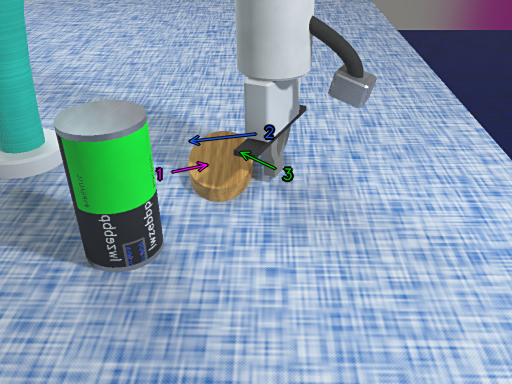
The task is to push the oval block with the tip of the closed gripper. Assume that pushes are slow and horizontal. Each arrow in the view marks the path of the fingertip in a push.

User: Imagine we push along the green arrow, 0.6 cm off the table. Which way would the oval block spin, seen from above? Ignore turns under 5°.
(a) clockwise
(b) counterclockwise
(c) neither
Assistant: b
